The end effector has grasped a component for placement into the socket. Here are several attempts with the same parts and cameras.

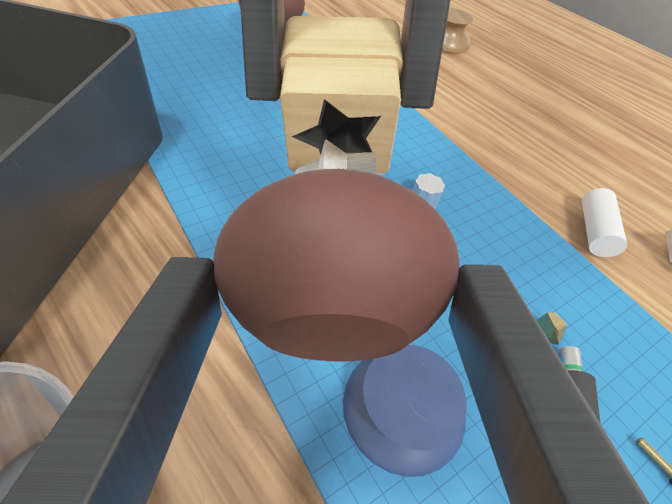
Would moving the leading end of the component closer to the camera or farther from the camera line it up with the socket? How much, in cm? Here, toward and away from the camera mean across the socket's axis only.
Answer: 0.00 cm
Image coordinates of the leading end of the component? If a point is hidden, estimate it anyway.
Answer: (338, 168)
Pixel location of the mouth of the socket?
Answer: (339, 137)

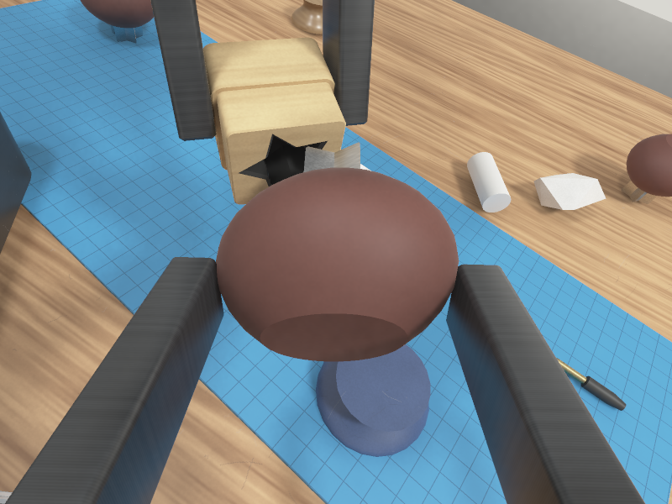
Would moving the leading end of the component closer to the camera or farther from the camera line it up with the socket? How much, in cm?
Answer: Farther, 0.17 cm
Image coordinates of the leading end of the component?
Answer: (337, 168)
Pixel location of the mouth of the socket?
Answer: (287, 166)

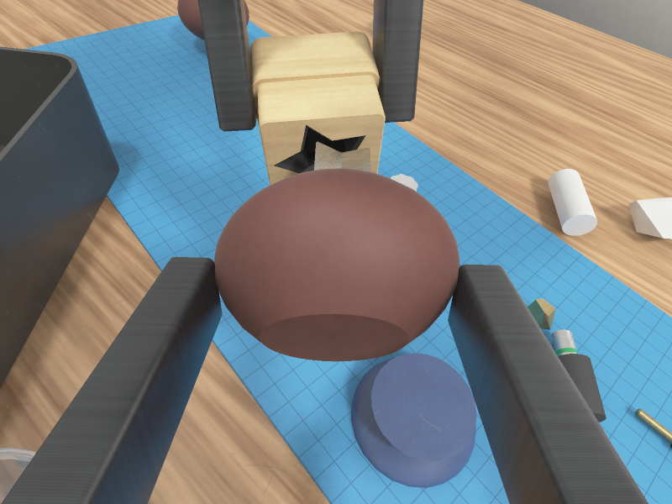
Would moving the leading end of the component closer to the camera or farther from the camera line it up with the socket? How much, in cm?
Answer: Closer, 0.05 cm
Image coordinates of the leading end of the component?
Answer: (338, 168)
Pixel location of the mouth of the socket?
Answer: (323, 161)

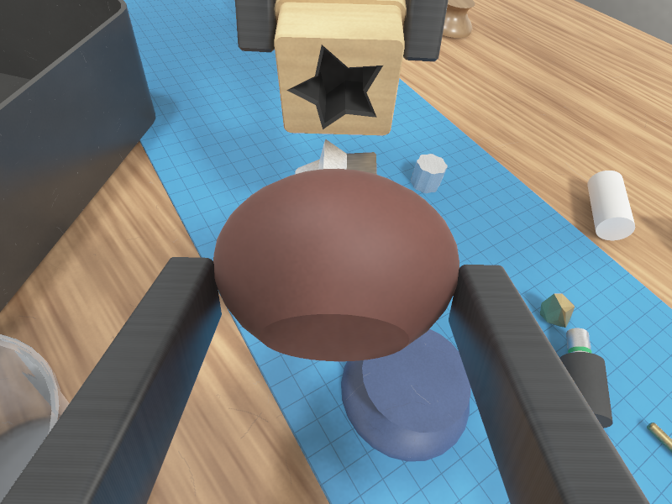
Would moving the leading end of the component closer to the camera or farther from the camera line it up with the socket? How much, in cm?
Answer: Closer, 1.27 cm
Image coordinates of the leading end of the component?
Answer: (338, 168)
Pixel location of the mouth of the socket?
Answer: (338, 91)

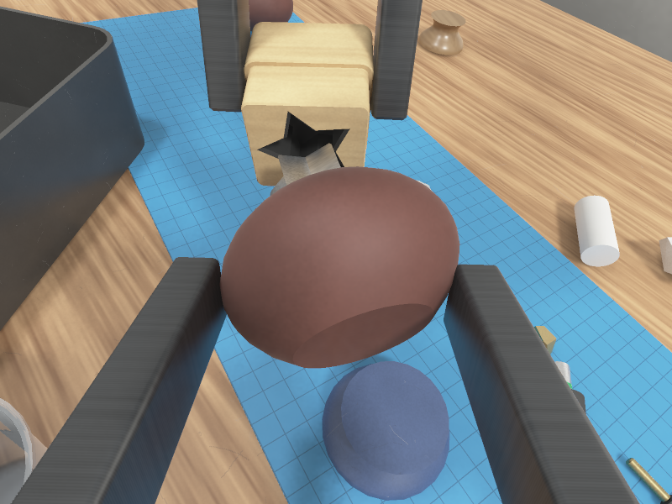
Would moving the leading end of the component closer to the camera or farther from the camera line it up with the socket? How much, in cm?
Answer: Closer, 0.28 cm
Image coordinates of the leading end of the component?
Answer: (307, 173)
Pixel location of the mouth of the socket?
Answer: (307, 151)

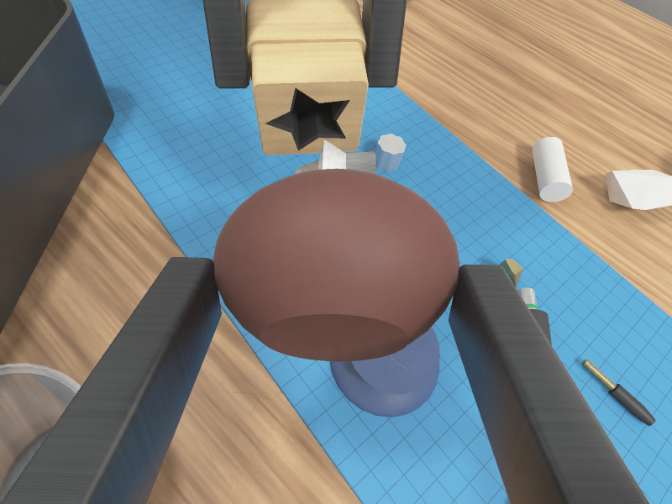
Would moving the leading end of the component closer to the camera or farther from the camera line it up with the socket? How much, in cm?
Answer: Farther, 0.31 cm
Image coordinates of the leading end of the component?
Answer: (338, 168)
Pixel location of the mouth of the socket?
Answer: (311, 121)
